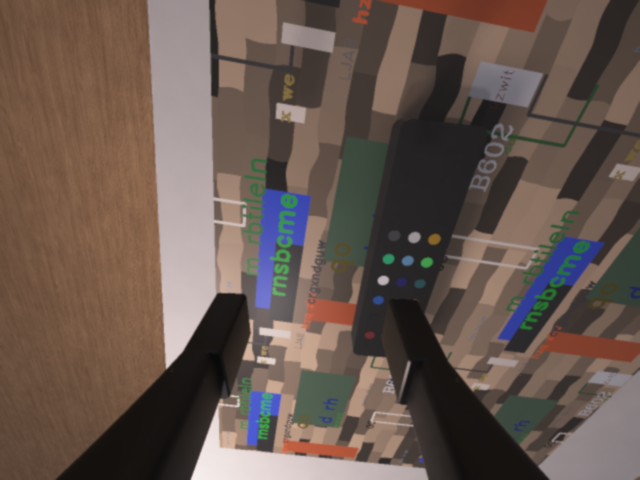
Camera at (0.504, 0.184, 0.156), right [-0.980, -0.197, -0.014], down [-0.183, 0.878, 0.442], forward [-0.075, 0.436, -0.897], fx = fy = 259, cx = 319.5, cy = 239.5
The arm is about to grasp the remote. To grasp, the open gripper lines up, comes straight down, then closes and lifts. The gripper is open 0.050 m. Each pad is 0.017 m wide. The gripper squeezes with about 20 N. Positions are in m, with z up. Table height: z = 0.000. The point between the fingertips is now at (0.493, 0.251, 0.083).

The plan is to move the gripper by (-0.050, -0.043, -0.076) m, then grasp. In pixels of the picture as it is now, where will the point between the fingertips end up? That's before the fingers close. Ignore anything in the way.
(419, 182)

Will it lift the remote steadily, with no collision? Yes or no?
Yes

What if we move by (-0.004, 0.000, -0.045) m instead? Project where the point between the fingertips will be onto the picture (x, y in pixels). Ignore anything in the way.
(326, 257)

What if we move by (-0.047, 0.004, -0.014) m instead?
(420, 317)

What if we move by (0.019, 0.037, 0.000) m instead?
(256, 375)

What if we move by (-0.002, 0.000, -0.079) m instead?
(322, 230)

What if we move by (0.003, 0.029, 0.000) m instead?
(295, 368)

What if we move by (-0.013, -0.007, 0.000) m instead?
(354, 308)

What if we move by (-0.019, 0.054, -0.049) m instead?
(332, 330)
